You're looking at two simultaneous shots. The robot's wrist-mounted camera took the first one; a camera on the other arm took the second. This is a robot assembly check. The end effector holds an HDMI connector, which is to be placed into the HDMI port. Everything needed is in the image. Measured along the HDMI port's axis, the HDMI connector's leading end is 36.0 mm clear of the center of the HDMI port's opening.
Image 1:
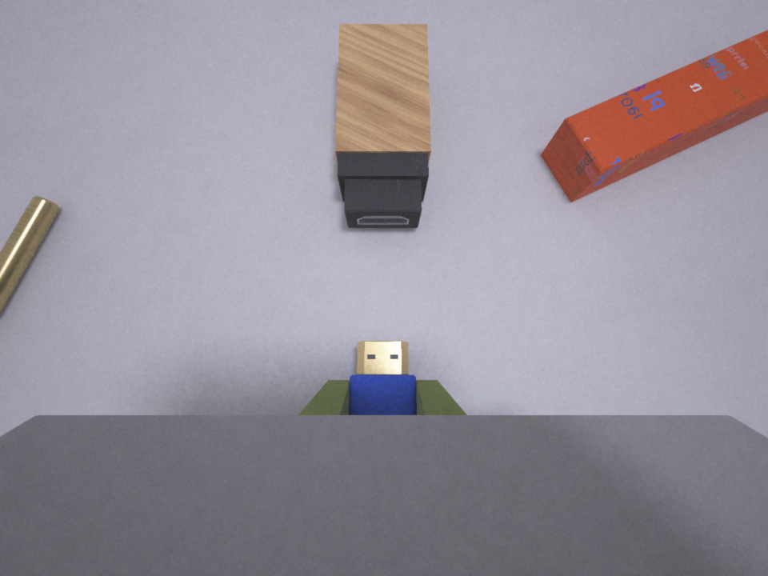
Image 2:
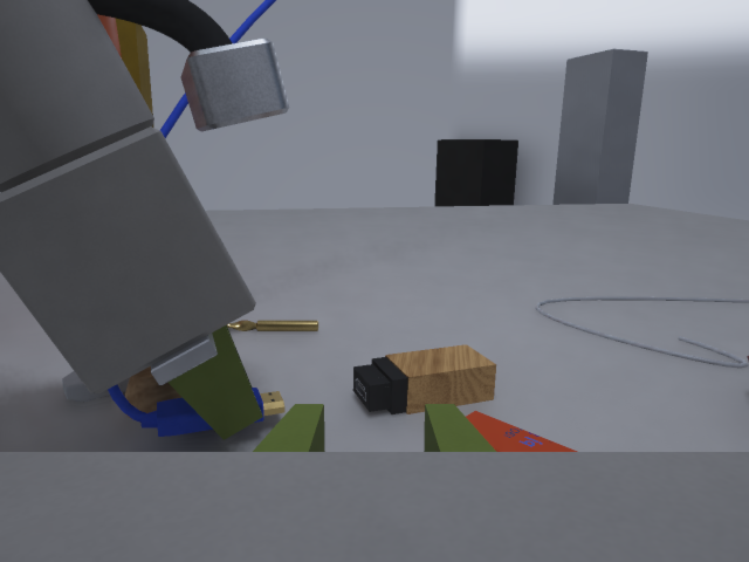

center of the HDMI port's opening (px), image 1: (383, 220)
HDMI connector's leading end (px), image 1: (382, 341)
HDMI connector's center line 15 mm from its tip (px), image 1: (382, 397)
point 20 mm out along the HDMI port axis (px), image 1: (382, 285)
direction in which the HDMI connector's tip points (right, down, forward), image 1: [0.00, -0.97, 0.24]
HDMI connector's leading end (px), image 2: (281, 400)
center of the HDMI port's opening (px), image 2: (360, 388)
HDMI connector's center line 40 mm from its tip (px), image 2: (183, 415)
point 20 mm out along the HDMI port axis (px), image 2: (317, 395)
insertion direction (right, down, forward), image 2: [0.93, -0.07, 0.35]
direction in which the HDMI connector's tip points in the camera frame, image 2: [0.93, -0.07, 0.35]
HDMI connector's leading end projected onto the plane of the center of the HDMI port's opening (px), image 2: (360, 388)
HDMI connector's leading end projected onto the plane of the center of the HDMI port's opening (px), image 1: (383, 220)
